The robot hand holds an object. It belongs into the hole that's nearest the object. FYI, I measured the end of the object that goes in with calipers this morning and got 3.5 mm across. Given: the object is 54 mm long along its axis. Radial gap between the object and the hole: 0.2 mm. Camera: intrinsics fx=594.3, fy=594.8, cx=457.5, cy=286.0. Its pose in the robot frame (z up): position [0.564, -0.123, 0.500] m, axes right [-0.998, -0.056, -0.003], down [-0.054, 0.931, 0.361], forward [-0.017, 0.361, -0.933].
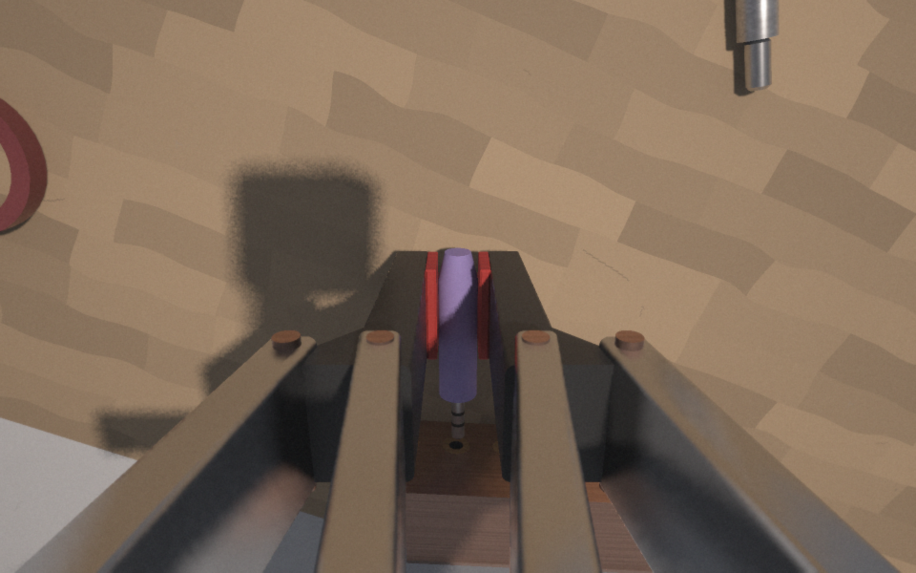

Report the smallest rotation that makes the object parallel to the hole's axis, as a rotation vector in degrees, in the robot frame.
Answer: [0, 0, -3]
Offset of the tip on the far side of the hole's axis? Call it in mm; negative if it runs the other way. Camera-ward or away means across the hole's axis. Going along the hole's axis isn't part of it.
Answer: 1
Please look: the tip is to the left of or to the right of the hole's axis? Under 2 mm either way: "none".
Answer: none
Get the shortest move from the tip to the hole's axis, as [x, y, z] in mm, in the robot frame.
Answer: [0.4, 0.0, 0.8]
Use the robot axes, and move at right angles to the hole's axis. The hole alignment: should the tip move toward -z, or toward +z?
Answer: +z
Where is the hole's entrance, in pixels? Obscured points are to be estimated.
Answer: x=456, y=445
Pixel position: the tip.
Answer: x=458, y=436
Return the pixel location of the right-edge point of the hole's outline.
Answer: x=463, y=445
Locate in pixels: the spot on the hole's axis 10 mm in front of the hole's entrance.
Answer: x=458, y=414
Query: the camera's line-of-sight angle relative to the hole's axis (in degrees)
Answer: 53.9°
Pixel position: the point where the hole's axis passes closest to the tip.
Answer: x=456, y=438
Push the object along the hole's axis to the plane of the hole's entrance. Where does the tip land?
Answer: x=457, y=443
